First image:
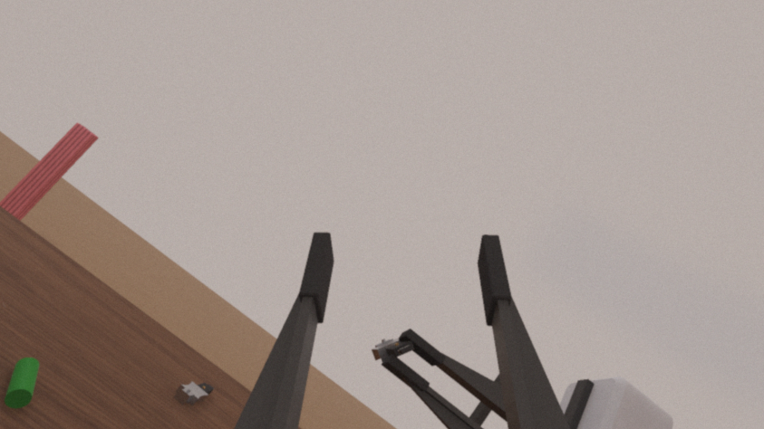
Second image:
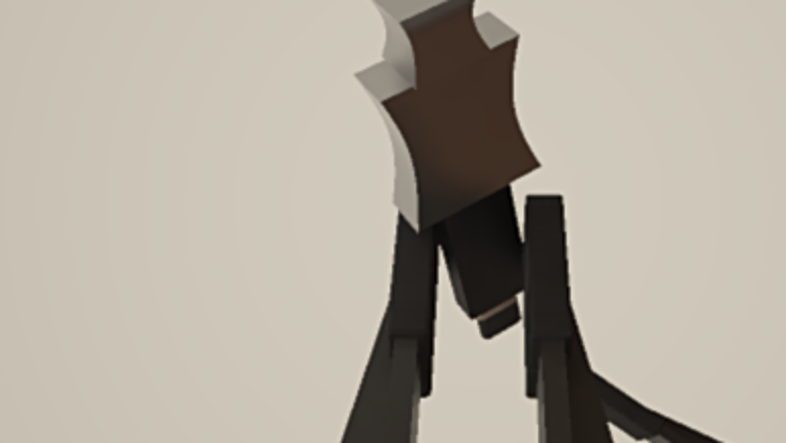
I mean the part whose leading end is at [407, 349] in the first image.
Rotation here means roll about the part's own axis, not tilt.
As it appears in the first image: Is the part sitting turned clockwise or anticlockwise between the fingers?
clockwise
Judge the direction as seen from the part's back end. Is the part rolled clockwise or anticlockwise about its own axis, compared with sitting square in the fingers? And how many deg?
31.2 deg anticlockwise
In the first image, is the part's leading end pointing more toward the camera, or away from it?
toward
